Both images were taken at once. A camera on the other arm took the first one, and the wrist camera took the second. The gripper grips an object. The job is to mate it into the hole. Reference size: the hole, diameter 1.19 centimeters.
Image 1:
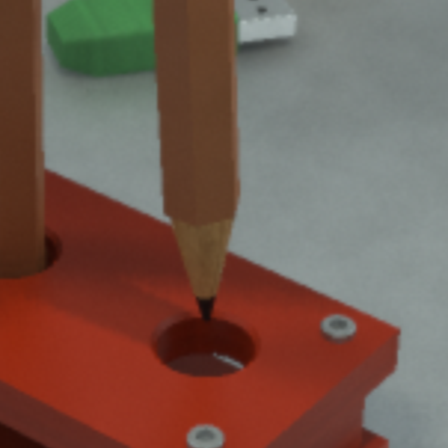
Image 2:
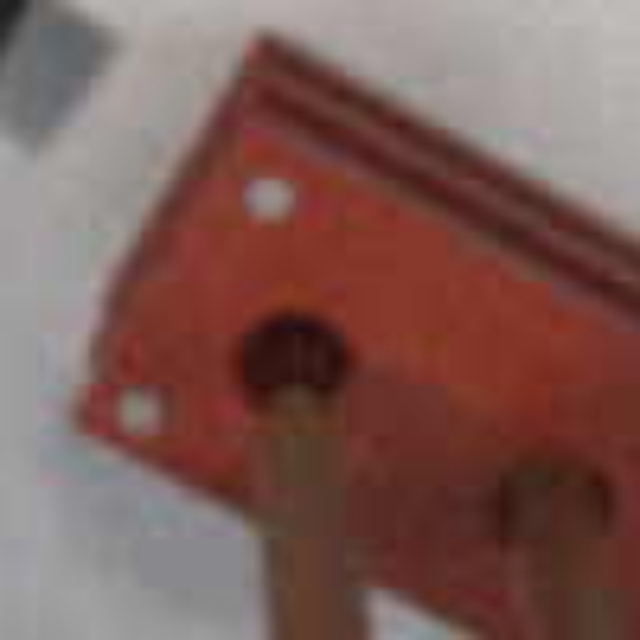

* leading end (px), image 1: [206, 319]
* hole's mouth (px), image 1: [205, 342]
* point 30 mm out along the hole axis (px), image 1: [213, 127]
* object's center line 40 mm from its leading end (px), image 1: [194, 18]
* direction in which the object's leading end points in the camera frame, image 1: [0.00, 0.85, 0.53]
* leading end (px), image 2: [292, 382]
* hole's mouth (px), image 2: [293, 369]
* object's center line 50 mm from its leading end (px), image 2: [316, 622]
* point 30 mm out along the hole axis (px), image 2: [285, 496]
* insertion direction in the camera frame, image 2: [-0.03, -0.29, 0.96]
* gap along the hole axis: 3.5 mm
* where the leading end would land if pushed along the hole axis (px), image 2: [293, 368]
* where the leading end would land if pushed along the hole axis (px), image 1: [205, 342]
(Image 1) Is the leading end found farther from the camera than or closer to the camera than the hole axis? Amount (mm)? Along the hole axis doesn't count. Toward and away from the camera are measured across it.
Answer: 0.0 mm
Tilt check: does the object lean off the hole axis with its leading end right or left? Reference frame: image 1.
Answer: right
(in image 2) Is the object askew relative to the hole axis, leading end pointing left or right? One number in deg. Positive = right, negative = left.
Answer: -4
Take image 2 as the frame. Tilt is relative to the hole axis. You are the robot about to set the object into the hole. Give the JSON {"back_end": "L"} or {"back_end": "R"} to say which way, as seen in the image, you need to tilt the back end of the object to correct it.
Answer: {"back_end": "L"}
